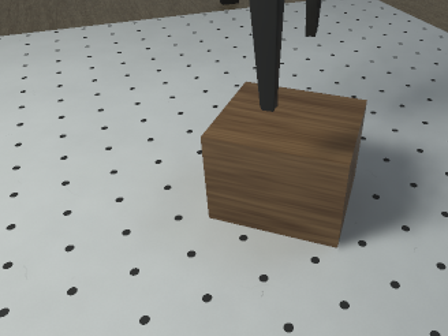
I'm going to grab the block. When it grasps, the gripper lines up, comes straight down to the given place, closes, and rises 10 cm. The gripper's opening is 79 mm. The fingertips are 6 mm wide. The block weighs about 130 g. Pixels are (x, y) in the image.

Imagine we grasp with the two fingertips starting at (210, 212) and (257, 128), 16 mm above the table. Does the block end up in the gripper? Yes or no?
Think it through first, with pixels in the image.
Way in: clear.
The fingers overlap it by 36 mm from their tips.
Width at the pads: 60 mm
Once gripped, the pads press on it head-on.
Weight: about 130 g
Center of mass: (288, 158), 29 mm horizontally from the middle of where it's gripped
The pads can hold that.
Answer: Yes
